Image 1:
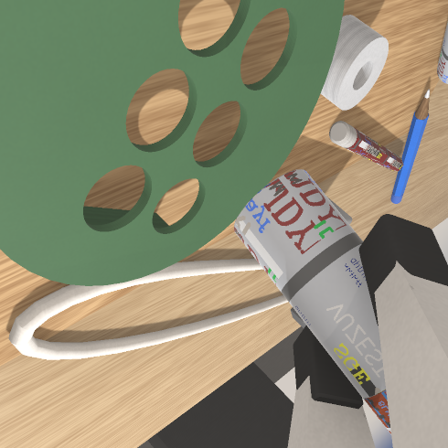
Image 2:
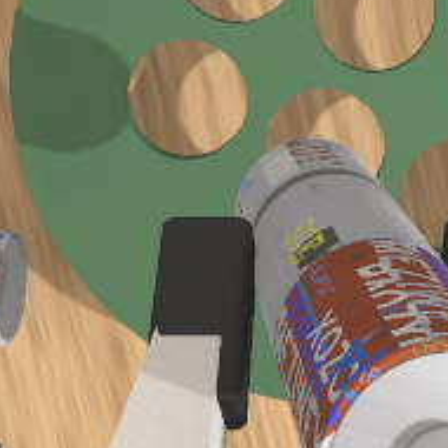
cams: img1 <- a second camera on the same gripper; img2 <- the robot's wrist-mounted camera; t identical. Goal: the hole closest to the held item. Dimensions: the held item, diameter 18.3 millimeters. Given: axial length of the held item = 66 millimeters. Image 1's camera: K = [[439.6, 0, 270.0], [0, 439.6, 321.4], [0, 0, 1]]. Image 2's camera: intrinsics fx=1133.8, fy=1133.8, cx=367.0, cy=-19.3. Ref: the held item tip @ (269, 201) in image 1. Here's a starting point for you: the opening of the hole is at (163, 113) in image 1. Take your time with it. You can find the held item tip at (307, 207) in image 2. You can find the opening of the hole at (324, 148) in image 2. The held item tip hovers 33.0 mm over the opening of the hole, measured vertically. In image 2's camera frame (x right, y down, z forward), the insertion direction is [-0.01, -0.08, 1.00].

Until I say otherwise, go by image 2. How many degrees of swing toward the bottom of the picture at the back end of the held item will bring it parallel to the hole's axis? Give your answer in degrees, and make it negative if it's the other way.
-1
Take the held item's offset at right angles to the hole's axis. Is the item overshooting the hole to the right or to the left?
left
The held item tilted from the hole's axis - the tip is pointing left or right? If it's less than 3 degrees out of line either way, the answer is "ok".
left
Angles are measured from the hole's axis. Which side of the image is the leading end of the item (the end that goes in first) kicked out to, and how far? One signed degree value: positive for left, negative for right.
11°
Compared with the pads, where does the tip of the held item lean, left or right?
left
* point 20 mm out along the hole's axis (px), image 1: (224, 167)
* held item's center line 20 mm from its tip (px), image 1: (331, 280)
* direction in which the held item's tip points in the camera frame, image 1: [-0.60, -0.79, 0.11]
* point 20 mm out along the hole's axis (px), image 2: (319, 181)
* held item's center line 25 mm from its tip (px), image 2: (342, 274)
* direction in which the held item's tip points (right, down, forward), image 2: [-0.20, -0.09, 0.98]
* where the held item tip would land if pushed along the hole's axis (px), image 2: (317, 148)
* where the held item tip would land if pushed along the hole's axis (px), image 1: (164, 108)
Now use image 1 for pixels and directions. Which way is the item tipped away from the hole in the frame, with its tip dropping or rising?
rising
